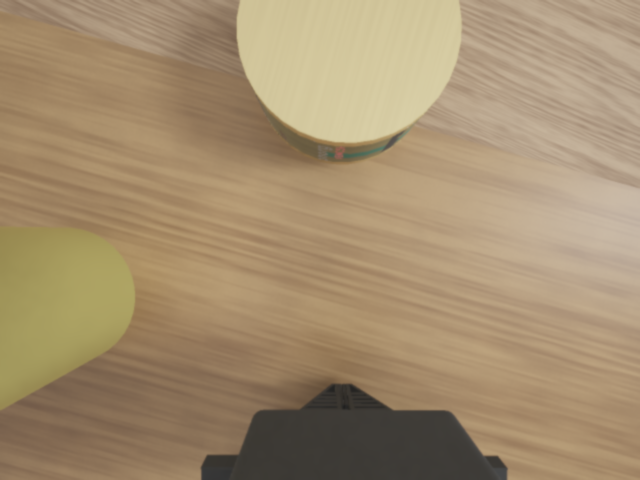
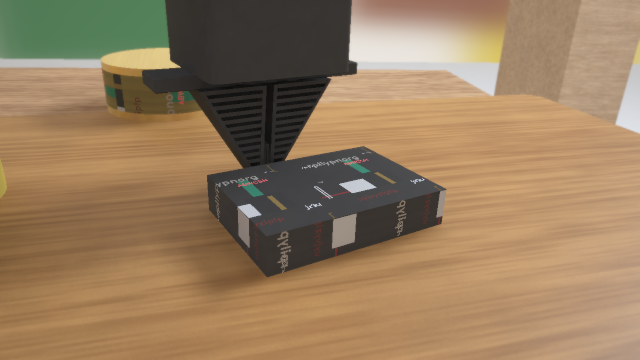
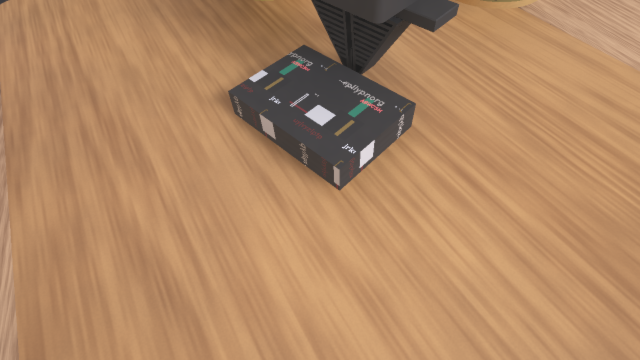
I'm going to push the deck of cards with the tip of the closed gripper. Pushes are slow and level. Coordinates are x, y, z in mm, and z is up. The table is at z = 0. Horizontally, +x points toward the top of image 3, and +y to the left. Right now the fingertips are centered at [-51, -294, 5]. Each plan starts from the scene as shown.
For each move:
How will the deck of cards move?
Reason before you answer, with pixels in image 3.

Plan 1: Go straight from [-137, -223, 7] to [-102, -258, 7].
Center of mass: [319, 108]
Path: [224, 179] to [298, 125]
Looking along the push, its line passes 1 mm left of the center of mass.
That leaves almost no lever to turn it.
Answer: It slides along with almost no turn.

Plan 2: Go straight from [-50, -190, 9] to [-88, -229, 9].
Center of mass: [319, 108]
Path: [192, 68] to [247, 107]
Looking along the push, its line passes 26 mm right of the center of mass.
Pushing on the right turns it counterclockwise.
Answer: It slides, and turns counterclockwise by about 10° (seen from above).

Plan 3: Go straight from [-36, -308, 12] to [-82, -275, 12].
Center of mass: [319, 108]
Path: [381, 43] to [329, 93]
The line of the push goes through the center of mass.
That leaves almost no lever to turn it.
Answer: It slides along with almost no turn.

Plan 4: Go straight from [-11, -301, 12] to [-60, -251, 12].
Center of mass: [319, 108]
Path: [366, 22] to [288, 70]
Looking along the push, its line passes 34 mm right of the center of mass.
Pushing on the right turns it counterclockwise.
Answer: It slides, and turns counterclockwise by about 25° (seen from above).

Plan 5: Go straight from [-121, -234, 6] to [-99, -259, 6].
Center of mass: [319, 108]
Path: [251, 156] to [301, 122]
The line of the push goes through the center of mass.
That leaves almost no lever to turn it.
Answer: It slides along with almost no turn.

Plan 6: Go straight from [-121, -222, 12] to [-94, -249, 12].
Center of mass: [319, 108]
Path: [224, 149] to [282, 109]
Looking along the push, its line passes 12 mm left of the center of mass.
Pushing on the left turns it clockwise.
Answer: It slides, and turns clockwise by about 5° (seen from above).

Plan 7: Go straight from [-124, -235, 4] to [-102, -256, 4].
Center of mass: [319, 108]
Path: [252, 162] to [295, 130]
Looking along the push, its line passes 1 mm left of the center of mass.
That leaves almost no lever to turn it.
Answer: It slides along with almost no turn.

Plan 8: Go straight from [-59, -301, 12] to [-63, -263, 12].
Center of mass: [319, 108]
Path: [372, 66] to [309, 73]
Looking along the push, its line passes 28 mm right of the center of mass.
Pushing on the right turns it counterclockwise.
Answer: It slides, and turns counterclockwise by about 25° (seen from above).
